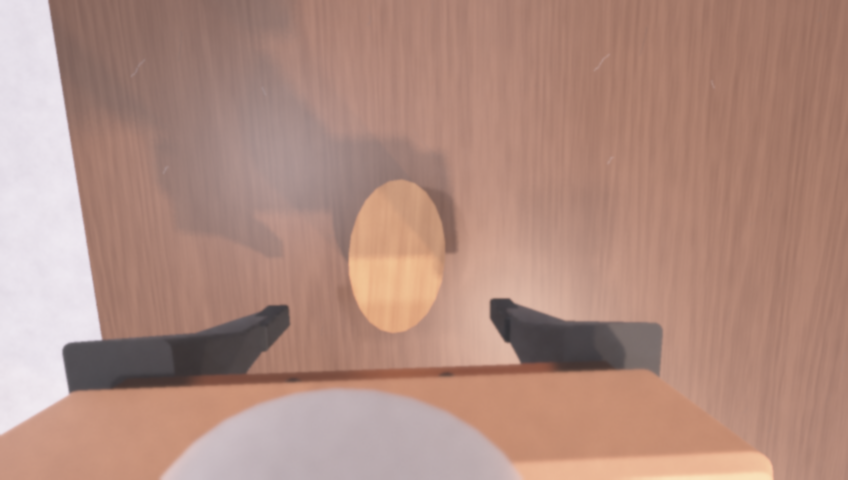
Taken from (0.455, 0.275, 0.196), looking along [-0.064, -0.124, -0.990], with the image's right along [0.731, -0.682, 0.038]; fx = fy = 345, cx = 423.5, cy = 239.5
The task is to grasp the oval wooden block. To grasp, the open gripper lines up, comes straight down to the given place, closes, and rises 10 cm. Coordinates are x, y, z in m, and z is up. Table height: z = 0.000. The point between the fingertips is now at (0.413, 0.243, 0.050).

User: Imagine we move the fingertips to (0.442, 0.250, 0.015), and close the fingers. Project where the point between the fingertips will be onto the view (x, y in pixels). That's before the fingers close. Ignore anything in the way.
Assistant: (423, 244)

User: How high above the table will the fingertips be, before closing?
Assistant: 0.015 m

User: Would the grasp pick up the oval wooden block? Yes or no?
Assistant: Yes

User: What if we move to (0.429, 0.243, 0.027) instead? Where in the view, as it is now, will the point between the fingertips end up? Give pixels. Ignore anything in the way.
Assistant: (416, 275)

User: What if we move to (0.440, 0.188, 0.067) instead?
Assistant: (531, 376)

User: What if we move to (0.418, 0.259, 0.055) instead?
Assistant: (371, 280)
